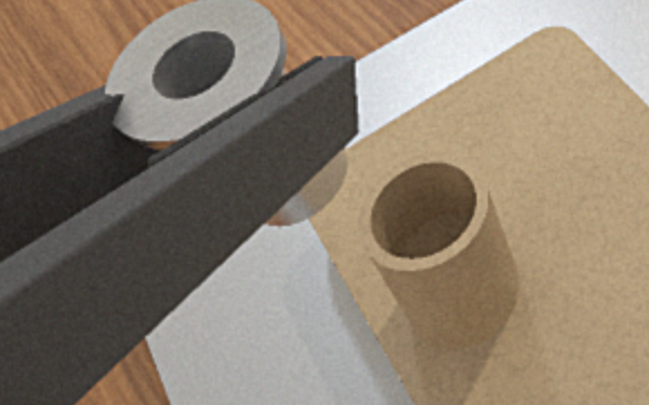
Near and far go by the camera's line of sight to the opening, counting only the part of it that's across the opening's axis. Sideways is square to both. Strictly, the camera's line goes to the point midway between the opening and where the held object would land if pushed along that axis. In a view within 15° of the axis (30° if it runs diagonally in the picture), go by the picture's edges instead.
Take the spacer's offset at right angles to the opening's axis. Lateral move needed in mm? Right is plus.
14.1 mm
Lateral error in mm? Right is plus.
-14.1 mm
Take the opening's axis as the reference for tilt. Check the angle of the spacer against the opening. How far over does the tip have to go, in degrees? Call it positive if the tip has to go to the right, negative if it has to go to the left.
-4.7°
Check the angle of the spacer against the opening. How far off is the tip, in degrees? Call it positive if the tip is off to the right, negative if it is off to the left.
+4.7°
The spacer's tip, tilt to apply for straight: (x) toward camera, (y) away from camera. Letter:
x
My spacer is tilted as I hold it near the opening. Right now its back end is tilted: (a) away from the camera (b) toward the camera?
b
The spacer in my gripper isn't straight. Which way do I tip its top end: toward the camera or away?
Away from the camera.
